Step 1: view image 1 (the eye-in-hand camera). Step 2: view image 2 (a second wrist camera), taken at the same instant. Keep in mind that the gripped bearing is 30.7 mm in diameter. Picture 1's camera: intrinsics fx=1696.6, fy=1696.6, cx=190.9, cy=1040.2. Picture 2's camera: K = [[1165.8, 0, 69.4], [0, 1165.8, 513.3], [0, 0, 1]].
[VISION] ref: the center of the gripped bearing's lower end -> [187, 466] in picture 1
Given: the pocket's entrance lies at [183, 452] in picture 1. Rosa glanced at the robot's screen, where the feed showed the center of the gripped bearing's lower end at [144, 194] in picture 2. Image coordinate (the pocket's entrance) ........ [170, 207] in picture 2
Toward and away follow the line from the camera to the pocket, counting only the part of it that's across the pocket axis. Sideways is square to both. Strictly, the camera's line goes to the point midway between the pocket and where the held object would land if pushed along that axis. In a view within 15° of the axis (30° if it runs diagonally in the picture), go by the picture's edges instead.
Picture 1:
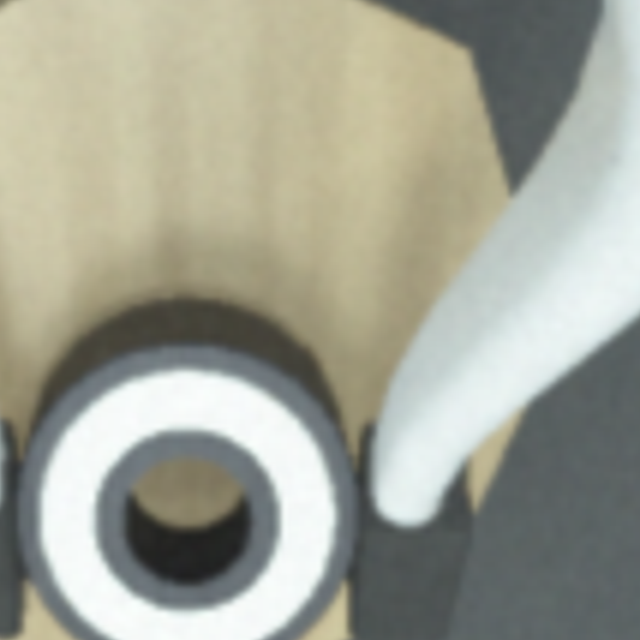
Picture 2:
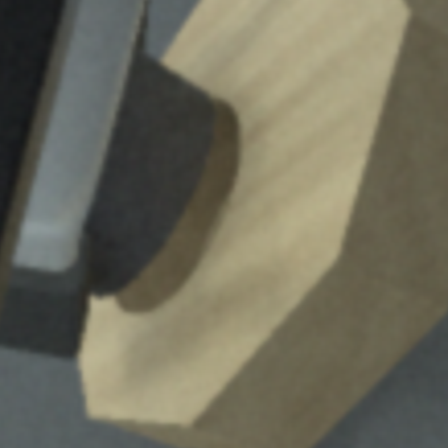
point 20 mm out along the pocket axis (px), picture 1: [204, 525]
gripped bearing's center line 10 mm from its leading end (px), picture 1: [187, 503]
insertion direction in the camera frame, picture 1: [-0.10, -0.60, 0.79]
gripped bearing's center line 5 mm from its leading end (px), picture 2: [113, 177]
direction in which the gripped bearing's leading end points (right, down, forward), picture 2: [0.84, 0.35, 0.41]
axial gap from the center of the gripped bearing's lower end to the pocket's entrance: 4.4 mm
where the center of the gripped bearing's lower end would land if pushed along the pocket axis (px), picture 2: [170, 207]
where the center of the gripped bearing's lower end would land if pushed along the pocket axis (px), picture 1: [183, 451]

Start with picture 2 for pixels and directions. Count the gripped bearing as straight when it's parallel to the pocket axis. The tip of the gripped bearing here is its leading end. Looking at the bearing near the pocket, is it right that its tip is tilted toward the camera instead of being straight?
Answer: Yes

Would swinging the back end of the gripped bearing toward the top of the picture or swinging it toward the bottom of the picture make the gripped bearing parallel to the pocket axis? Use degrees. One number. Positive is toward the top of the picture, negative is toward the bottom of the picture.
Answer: -4

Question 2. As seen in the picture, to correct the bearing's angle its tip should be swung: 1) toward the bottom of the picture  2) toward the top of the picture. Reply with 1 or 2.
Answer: 2

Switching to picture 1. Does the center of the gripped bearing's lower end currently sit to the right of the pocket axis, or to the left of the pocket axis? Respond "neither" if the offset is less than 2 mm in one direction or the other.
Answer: neither
